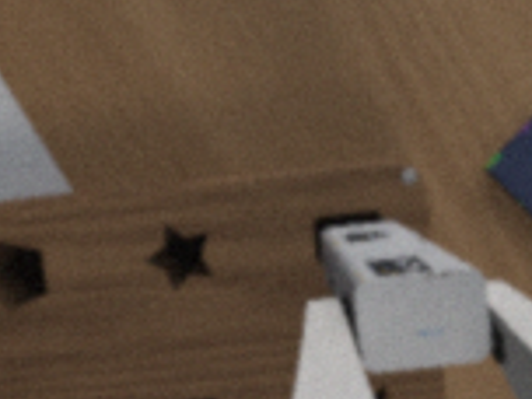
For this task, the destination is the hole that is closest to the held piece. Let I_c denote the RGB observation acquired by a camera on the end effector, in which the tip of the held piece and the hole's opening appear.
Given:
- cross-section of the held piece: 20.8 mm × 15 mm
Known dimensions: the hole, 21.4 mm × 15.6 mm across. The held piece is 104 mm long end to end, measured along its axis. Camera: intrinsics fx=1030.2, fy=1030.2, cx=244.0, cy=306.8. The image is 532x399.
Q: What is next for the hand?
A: It's lined up and straight, so push it straight in.

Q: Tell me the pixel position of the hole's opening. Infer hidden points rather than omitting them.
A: (350, 239)

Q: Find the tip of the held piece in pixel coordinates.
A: (363, 254)

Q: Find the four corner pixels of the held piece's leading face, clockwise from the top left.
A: (320, 229), (401, 220), (406, 278), (326, 286)

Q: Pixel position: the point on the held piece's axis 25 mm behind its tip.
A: (373, 265)

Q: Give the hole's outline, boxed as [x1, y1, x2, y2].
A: [311, 209, 388, 268]

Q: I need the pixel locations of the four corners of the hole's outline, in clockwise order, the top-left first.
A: (311, 217), (383, 209), (388, 261), (317, 268)

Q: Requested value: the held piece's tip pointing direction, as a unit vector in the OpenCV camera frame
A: [0.02, -0.15, 0.99]

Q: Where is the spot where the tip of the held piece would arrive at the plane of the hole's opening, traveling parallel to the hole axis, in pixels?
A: (349, 239)
